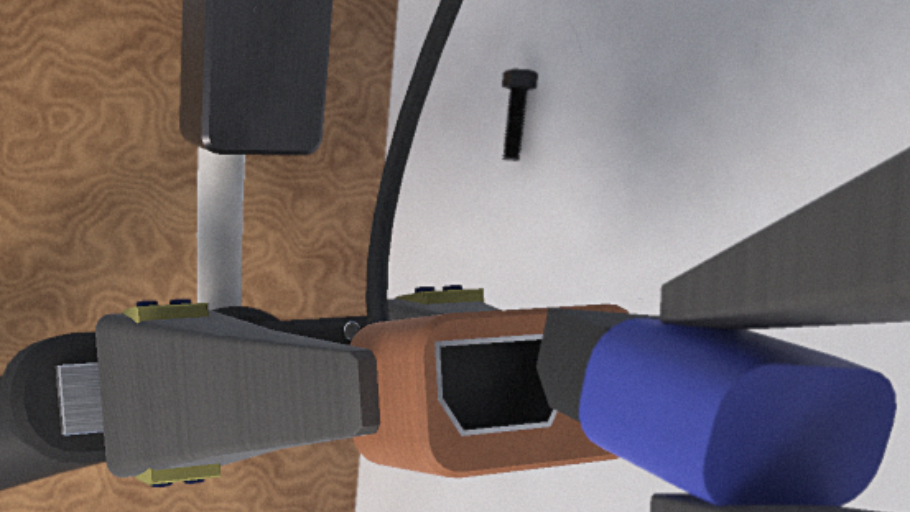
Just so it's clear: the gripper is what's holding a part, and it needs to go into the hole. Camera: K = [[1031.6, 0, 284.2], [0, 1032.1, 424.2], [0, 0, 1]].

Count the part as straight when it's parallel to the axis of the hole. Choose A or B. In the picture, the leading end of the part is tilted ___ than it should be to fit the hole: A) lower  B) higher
B

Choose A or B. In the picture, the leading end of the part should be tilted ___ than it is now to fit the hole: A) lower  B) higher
A

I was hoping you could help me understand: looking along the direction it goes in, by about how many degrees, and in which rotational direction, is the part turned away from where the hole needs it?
7° clockwise

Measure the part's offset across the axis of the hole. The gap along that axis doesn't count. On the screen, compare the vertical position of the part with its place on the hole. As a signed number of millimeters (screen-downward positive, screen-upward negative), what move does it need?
+3 mm

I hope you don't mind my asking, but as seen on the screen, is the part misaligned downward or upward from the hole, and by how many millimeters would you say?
Upward, 3 mm

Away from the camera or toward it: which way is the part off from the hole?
toward

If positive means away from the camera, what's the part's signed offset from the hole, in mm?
-2 mm

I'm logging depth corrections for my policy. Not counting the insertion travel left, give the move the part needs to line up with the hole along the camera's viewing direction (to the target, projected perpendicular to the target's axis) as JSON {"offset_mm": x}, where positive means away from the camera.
{"offset_mm": 2}
